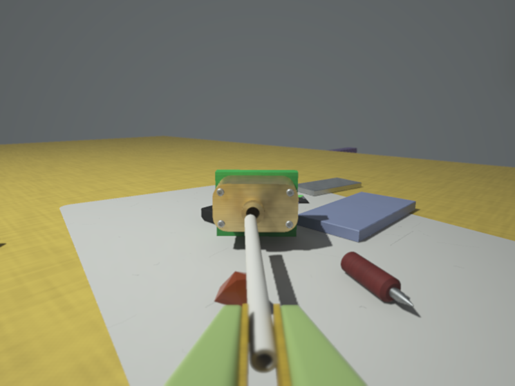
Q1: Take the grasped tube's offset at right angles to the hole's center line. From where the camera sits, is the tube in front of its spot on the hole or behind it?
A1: behind
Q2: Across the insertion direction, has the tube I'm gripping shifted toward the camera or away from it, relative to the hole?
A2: It has shifted away from the camera.
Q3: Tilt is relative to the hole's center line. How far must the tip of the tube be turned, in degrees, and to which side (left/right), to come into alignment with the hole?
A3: 4 degrees, right
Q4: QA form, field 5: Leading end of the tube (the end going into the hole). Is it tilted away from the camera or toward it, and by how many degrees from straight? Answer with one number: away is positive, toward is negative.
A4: 2°
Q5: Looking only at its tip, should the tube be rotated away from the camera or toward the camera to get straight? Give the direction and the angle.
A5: Toward the camera, 2°
